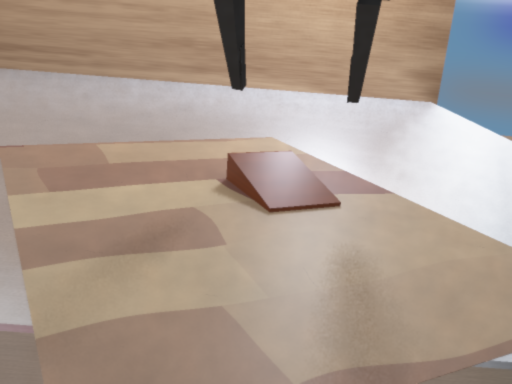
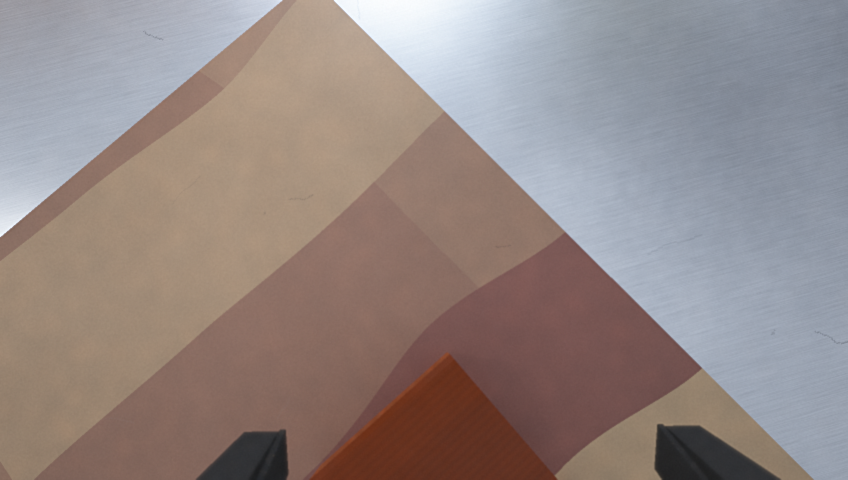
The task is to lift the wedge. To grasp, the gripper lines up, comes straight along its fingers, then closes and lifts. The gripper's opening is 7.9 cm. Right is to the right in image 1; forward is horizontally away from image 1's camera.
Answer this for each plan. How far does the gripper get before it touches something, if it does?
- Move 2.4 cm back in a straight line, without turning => All the way
